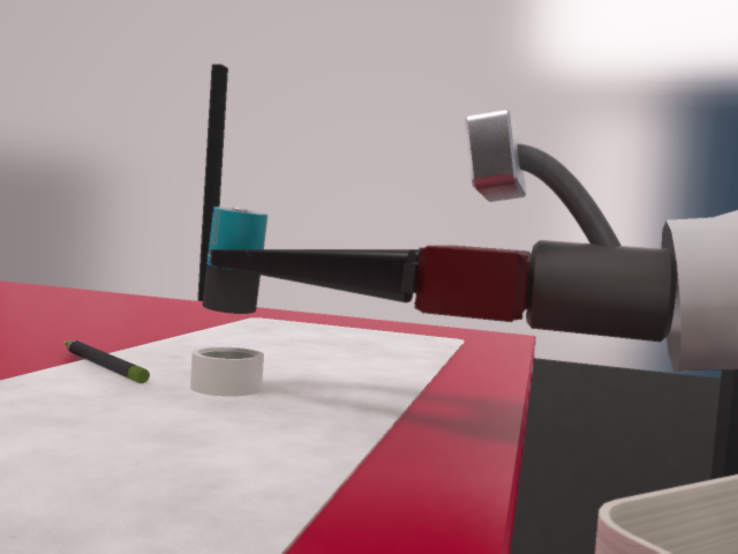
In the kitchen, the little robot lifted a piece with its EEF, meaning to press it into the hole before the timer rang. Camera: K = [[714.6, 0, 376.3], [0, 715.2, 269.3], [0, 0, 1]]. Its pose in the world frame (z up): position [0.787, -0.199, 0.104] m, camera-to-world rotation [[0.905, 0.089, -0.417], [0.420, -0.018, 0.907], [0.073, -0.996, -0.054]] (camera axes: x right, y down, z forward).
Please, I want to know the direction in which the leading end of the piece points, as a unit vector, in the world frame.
[-0.09, 0.02, -1.00]
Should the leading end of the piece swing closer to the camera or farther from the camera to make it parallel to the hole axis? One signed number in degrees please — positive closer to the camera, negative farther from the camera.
+4
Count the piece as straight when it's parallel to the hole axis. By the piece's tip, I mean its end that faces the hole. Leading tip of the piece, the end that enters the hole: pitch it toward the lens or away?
Toward the lens
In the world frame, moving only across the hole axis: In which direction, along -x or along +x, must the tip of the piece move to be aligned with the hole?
+x
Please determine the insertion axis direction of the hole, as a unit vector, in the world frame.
[0.00, 0.00, -1.00]
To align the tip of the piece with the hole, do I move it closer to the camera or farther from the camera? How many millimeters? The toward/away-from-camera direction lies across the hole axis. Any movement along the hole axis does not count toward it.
Hard to tell from this view: somewhere between 15.0 mm closer and 1.0 mm farther. A closer look or another angle would help.
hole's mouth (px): [228, 353]
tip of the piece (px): [229, 308]
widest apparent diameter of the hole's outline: 55 px
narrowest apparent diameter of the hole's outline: 10 px
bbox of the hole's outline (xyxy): [200, 348, 255, 358]
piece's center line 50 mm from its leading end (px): [239, 228]
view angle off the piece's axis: 79°
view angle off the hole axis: 80°
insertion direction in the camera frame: [-0.07, 1.00, 0.05]
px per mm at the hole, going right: 1.6
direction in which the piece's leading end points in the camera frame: [-0.14, 0.98, 0.11]
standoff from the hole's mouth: 27.7 mm
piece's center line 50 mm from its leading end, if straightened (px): [234, 227]
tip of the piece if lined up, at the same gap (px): [231, 308]
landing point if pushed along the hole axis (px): [226, 352]
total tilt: 5°
